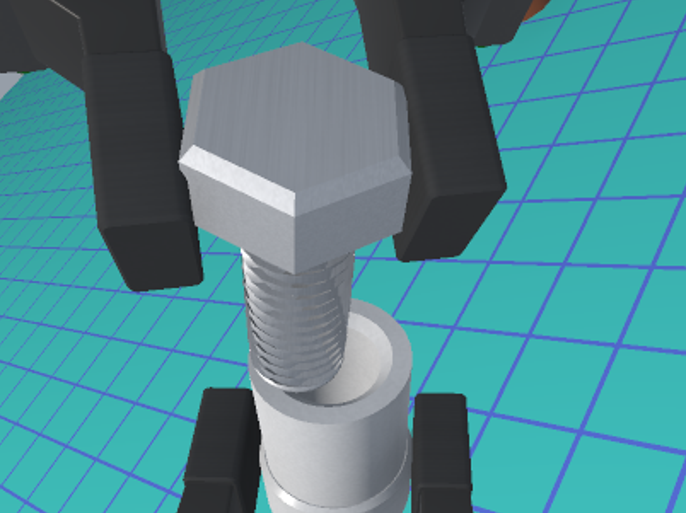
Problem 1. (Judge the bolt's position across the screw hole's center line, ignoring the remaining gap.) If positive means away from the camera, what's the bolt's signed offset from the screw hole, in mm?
-1.1 mm
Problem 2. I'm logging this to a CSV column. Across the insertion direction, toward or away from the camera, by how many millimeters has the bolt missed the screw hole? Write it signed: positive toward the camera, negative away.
1.1
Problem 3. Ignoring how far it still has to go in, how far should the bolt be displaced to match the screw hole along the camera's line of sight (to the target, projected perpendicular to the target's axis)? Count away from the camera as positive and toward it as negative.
+1.1 mm
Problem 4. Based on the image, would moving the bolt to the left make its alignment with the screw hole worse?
Yes
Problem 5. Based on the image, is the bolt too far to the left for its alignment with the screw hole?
Yes
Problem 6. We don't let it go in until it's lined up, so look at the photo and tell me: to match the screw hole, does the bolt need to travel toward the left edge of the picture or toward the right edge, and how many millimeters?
Toward the right edge, 5.5 mm
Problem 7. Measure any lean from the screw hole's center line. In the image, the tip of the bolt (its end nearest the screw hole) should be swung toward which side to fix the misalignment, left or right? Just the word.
right
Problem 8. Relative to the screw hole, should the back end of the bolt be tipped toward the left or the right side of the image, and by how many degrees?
Toward the left side, 4 degrees
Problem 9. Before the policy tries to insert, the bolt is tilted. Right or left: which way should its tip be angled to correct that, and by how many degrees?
Right, 4 degrees
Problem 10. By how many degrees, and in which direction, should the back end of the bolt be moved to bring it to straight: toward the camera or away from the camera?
7°, away from the camera
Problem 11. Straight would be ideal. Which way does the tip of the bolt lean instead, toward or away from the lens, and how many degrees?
Away from the lens, 7°
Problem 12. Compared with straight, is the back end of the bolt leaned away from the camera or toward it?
Toward the camera
